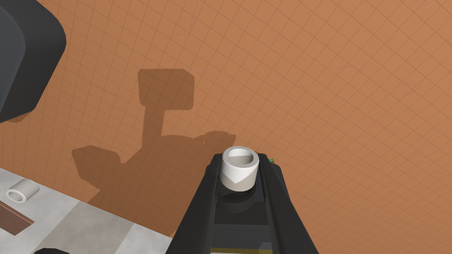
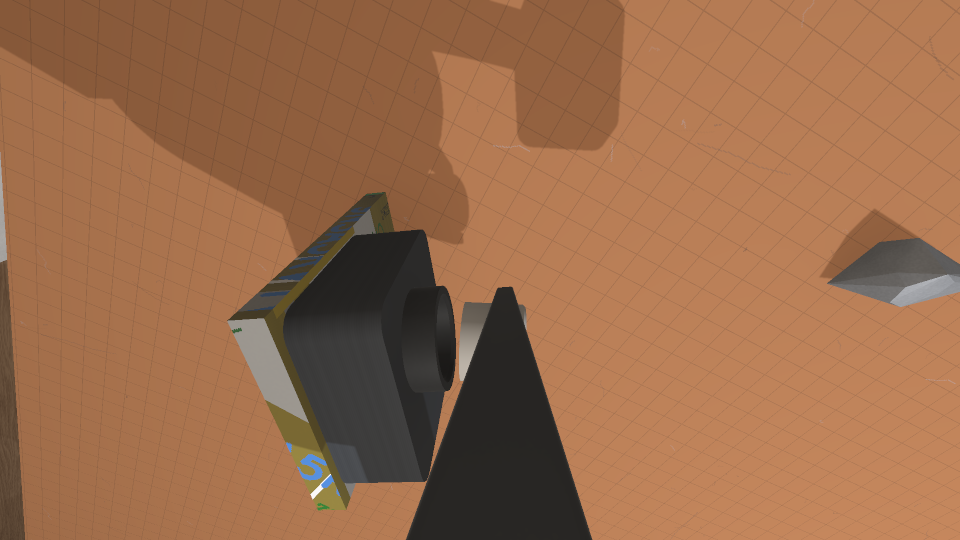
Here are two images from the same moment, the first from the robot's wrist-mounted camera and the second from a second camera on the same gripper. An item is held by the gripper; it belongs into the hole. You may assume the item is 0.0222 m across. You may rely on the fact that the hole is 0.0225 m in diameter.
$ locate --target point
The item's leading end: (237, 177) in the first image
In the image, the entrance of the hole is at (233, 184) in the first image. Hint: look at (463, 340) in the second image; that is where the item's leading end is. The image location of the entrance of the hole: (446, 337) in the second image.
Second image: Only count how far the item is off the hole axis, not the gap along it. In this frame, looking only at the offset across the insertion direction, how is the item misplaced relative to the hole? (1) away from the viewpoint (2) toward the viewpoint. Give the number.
1
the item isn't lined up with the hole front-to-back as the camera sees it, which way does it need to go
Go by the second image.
forward, toward the camera
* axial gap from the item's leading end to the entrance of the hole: 4 mm
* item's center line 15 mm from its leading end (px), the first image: (240, 159)
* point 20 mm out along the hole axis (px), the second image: (517, 332)
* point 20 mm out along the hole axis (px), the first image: (232, 159)
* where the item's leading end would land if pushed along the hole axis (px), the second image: (448, 341)
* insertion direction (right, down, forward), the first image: [0.04, 0.90, 0.44]
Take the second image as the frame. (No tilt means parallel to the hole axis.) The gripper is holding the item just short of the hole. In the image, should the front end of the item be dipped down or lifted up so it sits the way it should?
down
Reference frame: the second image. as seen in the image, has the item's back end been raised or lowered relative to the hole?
it's been lowered.
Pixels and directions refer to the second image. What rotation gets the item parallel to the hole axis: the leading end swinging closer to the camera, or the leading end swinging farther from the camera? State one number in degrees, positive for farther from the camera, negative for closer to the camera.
4
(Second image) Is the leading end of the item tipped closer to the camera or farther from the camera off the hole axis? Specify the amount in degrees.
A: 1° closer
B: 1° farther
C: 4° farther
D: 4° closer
D
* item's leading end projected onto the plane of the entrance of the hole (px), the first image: (237, 182)
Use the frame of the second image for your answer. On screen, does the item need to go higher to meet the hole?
Yes
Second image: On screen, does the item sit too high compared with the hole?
No
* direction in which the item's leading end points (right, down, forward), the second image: [-1.00, -0.04, 0.06]
